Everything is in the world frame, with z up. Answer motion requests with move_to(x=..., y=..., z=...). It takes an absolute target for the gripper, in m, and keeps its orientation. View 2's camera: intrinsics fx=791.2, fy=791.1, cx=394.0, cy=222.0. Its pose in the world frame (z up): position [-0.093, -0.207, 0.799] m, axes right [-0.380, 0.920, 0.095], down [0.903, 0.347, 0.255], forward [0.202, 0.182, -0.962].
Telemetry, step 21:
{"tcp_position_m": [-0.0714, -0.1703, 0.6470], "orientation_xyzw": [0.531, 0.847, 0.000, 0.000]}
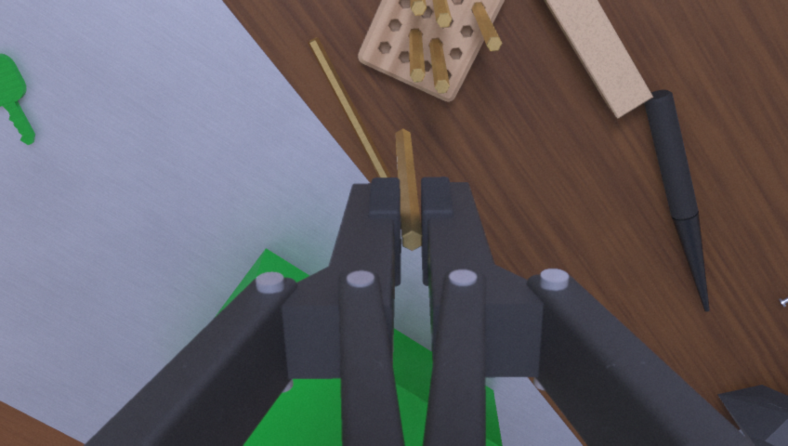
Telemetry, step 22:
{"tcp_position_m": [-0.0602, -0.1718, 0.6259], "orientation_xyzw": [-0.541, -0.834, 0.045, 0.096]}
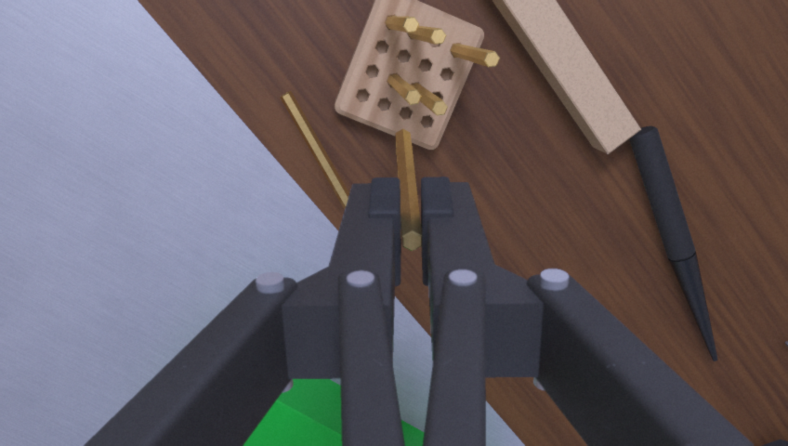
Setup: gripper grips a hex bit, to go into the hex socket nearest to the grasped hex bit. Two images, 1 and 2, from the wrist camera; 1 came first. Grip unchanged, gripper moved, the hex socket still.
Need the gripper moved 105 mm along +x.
move_to(x=0.0448, y=-0.1718, z=0.6259)
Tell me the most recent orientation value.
[-0.541, -0.834, 0.045, 0.096]
